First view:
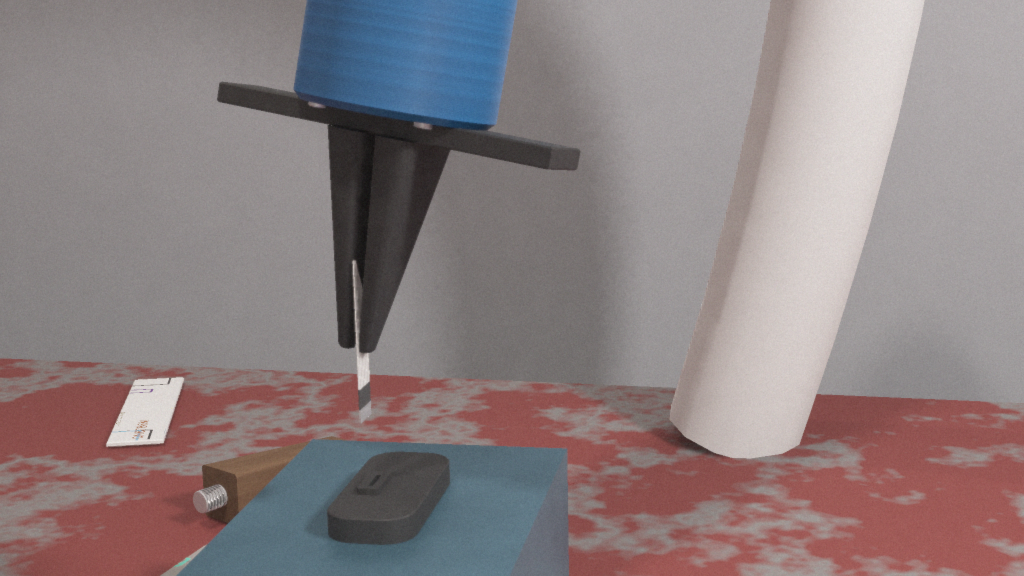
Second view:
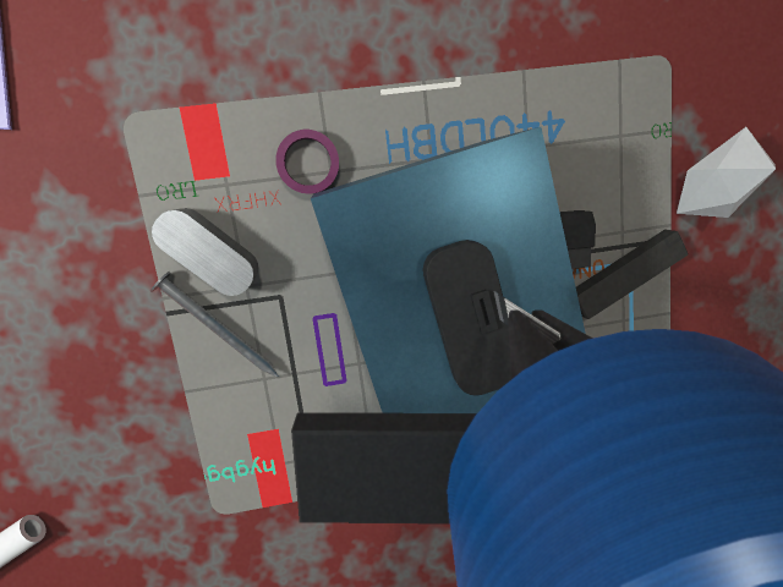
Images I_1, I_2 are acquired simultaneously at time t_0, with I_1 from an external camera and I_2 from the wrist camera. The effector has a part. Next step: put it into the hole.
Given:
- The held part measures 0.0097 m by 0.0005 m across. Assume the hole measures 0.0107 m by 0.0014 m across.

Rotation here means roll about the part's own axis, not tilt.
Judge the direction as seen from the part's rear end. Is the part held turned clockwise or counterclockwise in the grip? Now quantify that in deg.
14° counterclockwise
